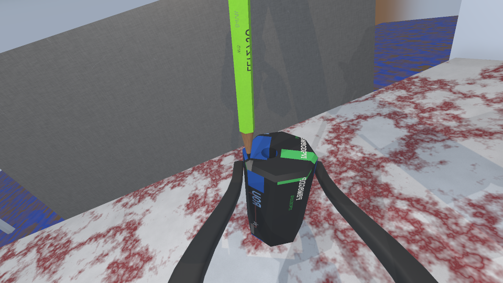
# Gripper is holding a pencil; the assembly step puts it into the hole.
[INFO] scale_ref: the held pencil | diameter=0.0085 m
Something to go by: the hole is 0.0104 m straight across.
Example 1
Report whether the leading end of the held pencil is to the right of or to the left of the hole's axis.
left
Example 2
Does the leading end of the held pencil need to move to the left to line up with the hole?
no
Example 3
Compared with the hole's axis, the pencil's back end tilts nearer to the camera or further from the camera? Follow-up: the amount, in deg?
5° further
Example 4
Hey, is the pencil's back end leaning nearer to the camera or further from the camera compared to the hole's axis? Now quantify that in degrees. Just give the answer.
5° further
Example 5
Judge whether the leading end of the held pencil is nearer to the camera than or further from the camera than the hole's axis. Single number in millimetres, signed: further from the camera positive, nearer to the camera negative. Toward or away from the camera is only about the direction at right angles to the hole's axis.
-8.7
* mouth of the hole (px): (269, 152)
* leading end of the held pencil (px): (249, 159)
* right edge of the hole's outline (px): (277, 152)
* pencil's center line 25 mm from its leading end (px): (246, 121)
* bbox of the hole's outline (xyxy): [261, 147, 277, 158]
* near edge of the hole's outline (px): (269, 158)
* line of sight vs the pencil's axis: 51°
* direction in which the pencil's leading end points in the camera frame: [0.04, 0.83, 0.55]
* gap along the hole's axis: 2.5 mm
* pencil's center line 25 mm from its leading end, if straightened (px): (247, 123)
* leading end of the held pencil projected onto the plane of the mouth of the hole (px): (249, 162)
